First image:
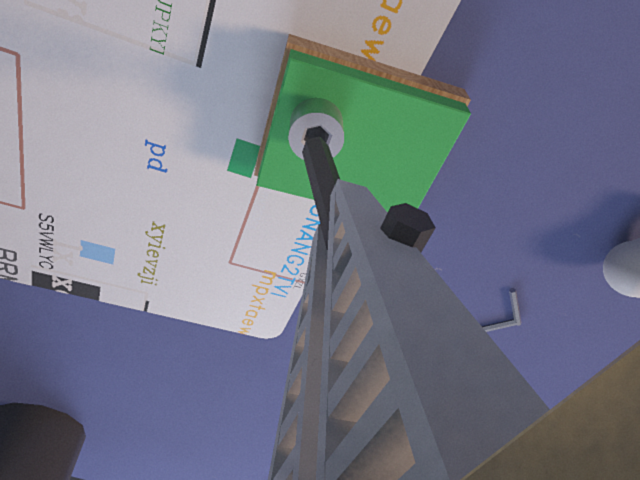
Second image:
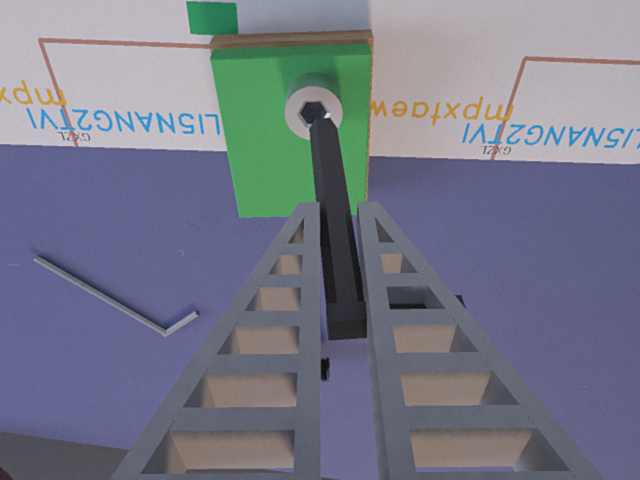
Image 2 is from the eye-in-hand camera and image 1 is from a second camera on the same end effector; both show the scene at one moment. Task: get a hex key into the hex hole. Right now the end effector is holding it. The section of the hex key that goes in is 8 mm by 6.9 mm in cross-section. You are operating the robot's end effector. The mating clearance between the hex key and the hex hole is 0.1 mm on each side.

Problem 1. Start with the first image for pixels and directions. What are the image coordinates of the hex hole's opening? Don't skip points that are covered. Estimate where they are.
(316, 138)

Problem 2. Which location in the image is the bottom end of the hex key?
(314, 147)

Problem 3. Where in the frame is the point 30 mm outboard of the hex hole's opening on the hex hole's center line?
(316, 195)

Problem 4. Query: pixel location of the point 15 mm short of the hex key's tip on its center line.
(323, 175)

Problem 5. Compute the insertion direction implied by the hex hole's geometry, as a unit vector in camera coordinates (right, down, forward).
[0.00, -0.66, 0.75]

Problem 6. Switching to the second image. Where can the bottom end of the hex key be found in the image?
(323, 127)

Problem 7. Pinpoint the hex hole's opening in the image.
(313, 114)

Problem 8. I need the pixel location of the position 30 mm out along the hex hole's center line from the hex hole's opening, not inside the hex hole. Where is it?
(312, 168)

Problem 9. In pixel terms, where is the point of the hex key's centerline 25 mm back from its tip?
(330, 187)

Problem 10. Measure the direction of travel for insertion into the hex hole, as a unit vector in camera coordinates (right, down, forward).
[0.00, -0.66, 0.75]

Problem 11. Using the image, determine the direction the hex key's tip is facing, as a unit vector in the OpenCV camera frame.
[-0.07, -0.75, 0.65]

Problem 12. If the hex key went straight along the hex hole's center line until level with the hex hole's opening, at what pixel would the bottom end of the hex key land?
(322, 110)

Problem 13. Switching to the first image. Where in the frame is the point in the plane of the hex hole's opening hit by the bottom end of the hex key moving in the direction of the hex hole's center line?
(315, 129)

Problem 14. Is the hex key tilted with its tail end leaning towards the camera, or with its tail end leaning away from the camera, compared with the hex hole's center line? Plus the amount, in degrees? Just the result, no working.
1 deg towards

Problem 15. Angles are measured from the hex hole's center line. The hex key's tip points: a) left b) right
a

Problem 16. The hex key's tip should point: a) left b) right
b

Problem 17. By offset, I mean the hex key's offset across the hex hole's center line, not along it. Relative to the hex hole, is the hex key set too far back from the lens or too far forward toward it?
Too far forward toward the lens, 3.0 mm.

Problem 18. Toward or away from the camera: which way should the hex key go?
Away from the camera

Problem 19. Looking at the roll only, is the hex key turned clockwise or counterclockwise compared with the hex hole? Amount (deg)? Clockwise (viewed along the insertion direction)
1 deg clockwise
